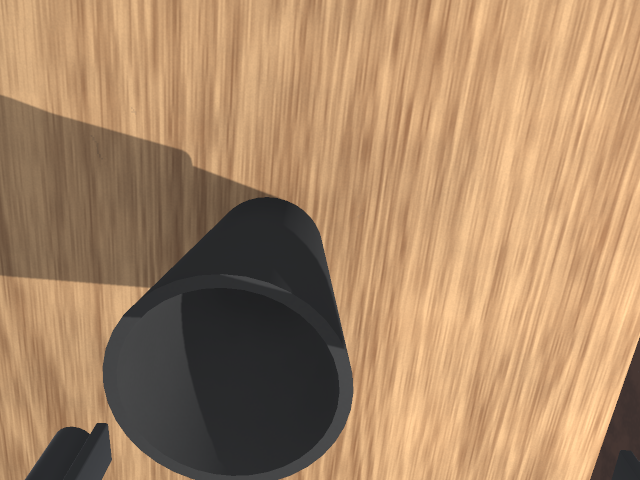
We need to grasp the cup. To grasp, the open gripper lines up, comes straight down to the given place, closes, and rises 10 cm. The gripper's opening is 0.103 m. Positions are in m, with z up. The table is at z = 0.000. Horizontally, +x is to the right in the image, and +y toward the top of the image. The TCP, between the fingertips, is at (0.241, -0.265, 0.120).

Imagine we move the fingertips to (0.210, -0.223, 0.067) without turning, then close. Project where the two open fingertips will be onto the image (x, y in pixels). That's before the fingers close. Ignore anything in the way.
(47, 177) and (432, 196)

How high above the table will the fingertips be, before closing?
0.067 m

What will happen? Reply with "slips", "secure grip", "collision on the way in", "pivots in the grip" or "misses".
misses

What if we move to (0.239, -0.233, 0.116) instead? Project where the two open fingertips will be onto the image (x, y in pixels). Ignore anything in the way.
(85, 290) and (622, 318)
